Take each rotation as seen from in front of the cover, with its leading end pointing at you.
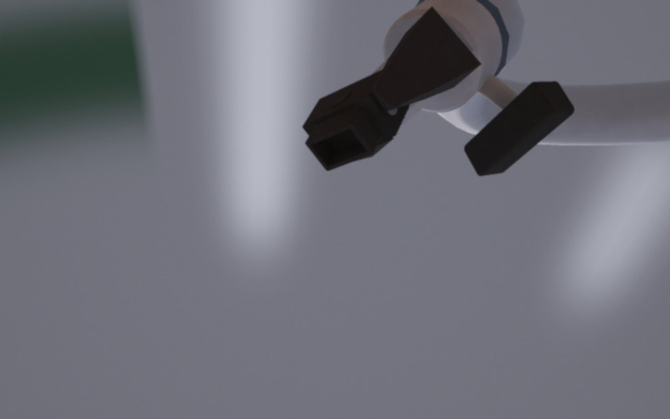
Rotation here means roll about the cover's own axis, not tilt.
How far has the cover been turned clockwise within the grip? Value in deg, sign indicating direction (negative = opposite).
+17
